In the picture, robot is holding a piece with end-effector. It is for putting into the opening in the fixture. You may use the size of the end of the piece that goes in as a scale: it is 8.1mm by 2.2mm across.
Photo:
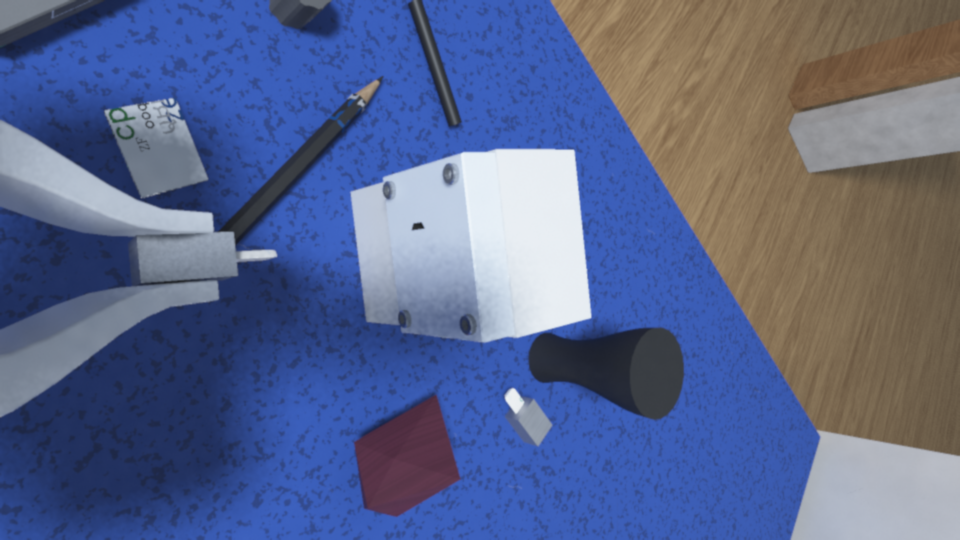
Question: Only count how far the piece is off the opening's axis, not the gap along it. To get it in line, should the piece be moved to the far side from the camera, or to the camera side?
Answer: To the far side from the camera, 5.3 mm.
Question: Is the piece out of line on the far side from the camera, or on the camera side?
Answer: On the camera side, 5.3 mm.
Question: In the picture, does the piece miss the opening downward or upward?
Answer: It misses downward in the picture.
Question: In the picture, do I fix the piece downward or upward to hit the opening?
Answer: Fix it upward in the picture.
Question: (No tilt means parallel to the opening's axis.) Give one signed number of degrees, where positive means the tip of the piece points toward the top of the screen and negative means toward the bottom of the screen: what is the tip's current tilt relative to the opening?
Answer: -3
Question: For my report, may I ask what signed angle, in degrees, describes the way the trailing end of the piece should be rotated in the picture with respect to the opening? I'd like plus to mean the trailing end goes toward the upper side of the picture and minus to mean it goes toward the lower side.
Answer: -3°
